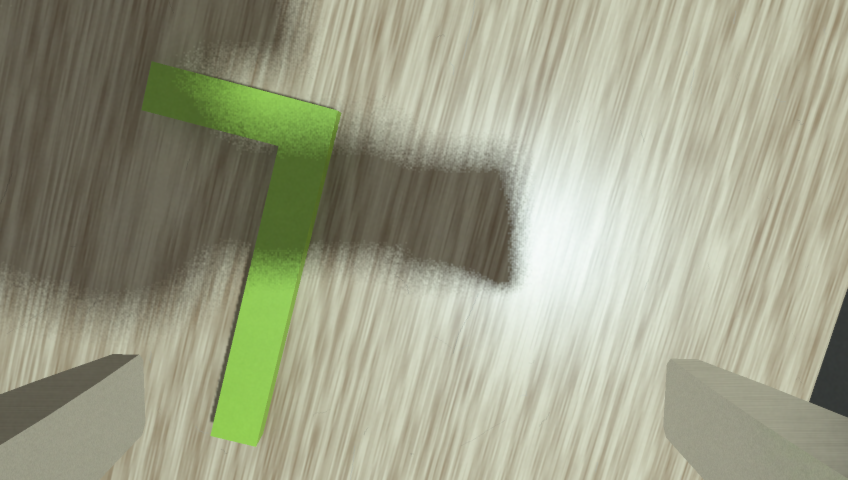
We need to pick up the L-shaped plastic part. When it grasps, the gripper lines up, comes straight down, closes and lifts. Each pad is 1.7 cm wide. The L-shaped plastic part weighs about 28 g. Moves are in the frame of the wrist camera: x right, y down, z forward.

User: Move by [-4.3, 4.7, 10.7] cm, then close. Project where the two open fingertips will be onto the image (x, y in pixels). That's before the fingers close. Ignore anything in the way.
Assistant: [147, 456] and [444, 458]

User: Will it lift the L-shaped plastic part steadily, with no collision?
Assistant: No.

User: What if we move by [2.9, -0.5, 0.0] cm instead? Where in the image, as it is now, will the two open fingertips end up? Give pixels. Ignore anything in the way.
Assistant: [285, 366] and [803, 370]

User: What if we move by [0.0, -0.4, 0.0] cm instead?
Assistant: [144, 370] and [664, 374]

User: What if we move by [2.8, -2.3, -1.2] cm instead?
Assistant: [268, 282] and [834, 288]

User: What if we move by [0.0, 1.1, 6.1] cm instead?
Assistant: [229, 383] and [592, 385]

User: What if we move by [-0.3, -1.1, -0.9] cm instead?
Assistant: [107, 346] and [666, 351]

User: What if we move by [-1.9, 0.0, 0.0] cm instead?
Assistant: [49, 391] and [571, 395]

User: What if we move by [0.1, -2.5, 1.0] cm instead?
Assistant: [167, 265] and [654, 271]
